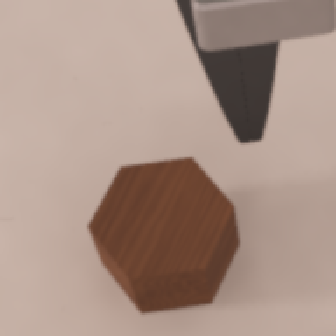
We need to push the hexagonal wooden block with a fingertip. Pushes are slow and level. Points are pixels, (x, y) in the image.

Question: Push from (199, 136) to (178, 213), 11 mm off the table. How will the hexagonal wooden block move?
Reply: It slides along with almost no turn.

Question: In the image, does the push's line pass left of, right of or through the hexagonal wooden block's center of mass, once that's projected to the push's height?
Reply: Through it

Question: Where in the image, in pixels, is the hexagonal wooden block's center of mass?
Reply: (166, 235)
